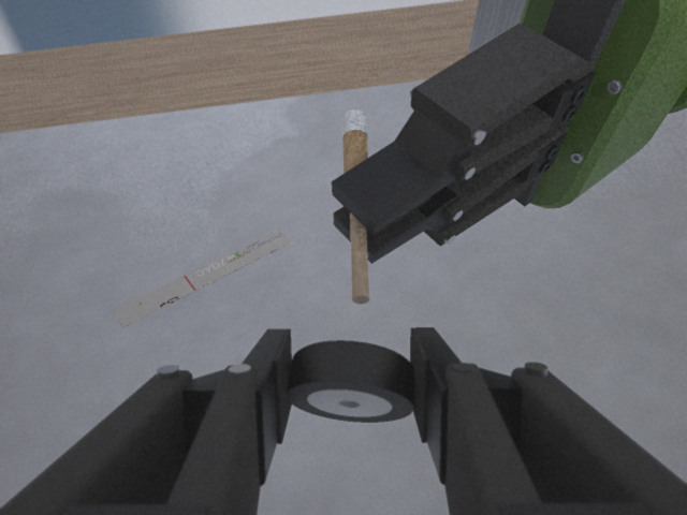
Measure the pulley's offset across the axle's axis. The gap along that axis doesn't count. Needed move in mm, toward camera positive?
3.1 mm
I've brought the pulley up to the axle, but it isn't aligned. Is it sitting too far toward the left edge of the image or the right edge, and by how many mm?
The left edge, 2.8 mm
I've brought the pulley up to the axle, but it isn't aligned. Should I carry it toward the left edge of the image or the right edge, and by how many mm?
The right edge, 2.8 mm
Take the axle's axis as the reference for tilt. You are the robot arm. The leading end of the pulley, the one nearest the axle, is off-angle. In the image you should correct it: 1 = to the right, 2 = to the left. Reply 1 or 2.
2
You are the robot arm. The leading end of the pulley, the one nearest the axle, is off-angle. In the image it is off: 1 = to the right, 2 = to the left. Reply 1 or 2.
1
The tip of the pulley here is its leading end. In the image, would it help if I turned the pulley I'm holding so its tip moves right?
No
